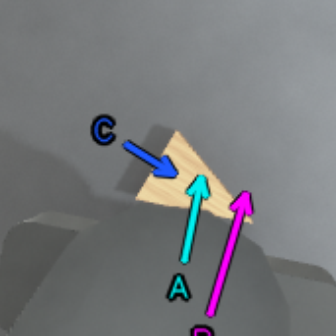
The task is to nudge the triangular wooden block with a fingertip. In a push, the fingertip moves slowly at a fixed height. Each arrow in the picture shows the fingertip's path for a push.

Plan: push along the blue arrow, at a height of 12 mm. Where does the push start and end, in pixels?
From (126, 144) to (173, 173)

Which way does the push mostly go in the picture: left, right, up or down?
right

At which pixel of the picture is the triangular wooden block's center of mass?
(189, 182)

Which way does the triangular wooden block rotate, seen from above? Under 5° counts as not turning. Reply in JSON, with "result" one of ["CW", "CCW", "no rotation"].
{"result": "no rotation"}
